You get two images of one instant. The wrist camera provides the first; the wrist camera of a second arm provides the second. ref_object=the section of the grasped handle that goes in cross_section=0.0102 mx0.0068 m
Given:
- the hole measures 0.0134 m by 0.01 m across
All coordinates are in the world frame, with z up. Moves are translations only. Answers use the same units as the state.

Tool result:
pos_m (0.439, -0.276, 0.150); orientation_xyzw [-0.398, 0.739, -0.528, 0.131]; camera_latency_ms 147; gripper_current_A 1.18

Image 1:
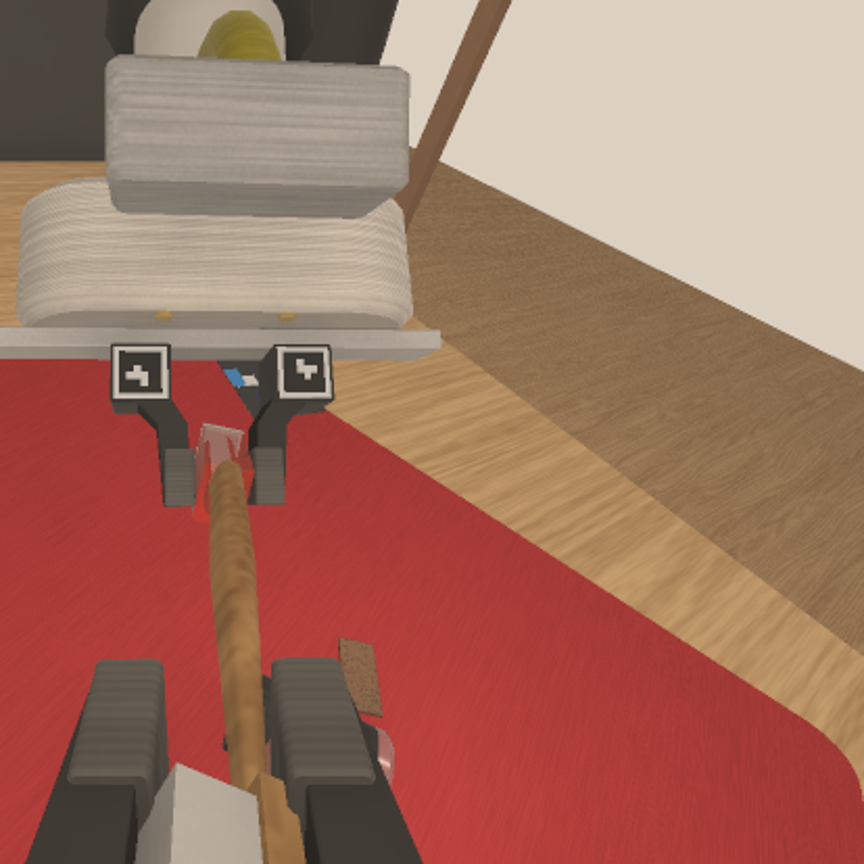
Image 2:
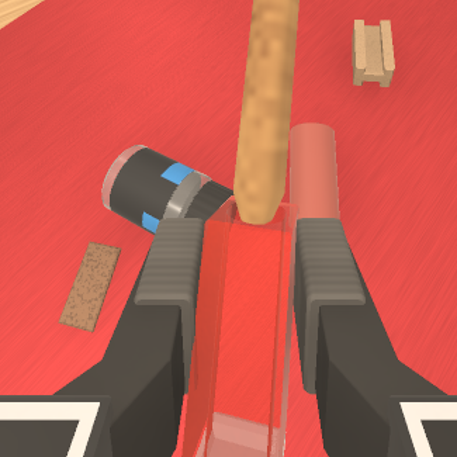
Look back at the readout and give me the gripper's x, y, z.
(0.439, -0.276, 0.150)
